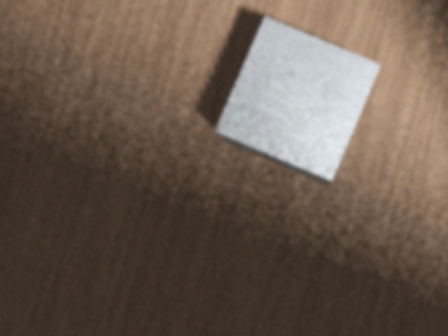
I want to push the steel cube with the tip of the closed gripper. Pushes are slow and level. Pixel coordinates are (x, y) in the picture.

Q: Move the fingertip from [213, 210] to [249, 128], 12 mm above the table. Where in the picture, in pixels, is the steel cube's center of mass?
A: [298, 106]

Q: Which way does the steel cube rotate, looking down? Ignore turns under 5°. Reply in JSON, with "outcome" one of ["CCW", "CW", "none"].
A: {"outcome": "CW"}
